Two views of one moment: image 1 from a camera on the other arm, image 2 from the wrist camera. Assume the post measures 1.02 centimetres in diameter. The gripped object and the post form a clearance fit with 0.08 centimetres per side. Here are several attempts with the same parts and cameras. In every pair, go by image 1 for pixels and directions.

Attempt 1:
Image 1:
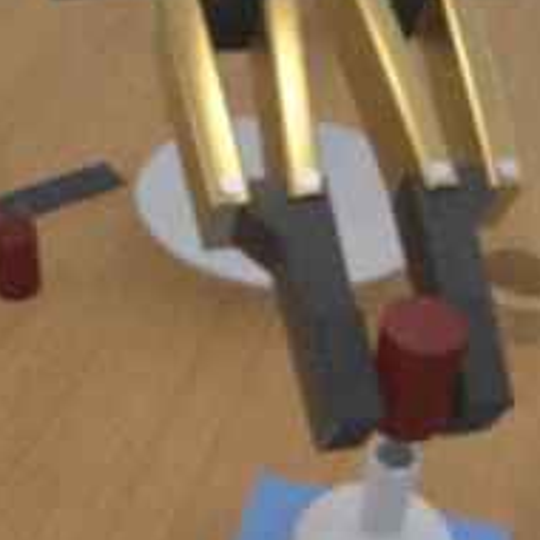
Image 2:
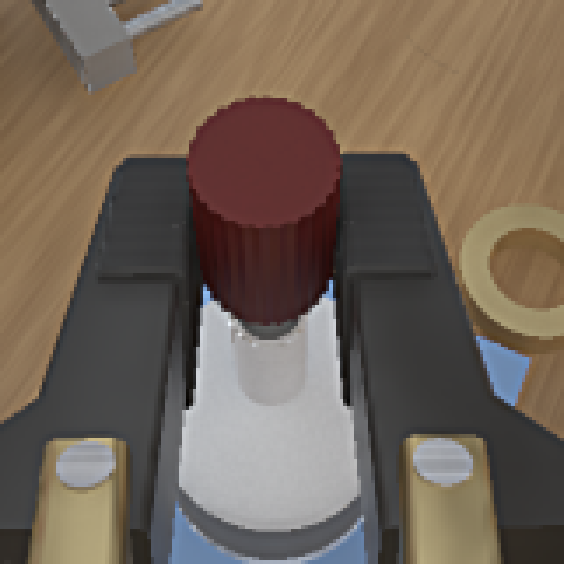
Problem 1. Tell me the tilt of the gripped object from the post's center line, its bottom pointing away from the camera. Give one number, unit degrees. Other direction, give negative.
0
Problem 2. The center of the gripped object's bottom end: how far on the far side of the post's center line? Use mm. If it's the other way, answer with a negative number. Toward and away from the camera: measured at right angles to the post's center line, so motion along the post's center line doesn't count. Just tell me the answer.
-0.4
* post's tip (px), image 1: [395, 454]

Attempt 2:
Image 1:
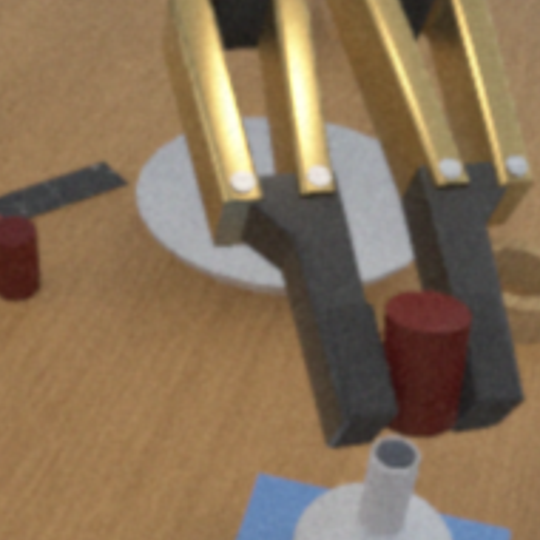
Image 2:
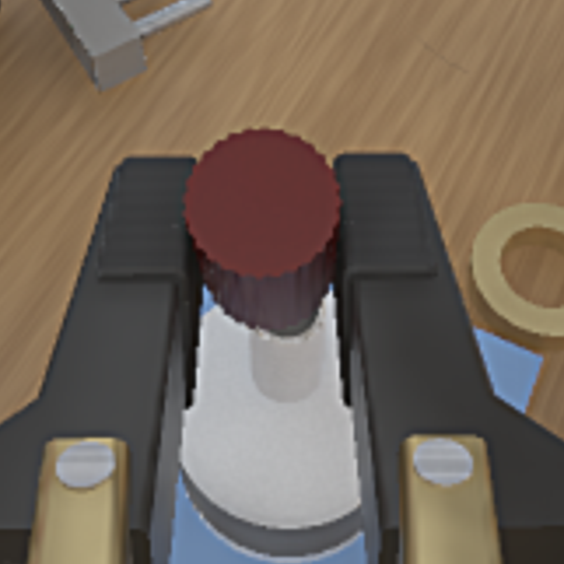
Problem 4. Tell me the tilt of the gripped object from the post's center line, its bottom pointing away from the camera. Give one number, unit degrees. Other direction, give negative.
-10
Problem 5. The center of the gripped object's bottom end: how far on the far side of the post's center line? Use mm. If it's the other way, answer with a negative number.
0.7
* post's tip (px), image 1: [395, 454]
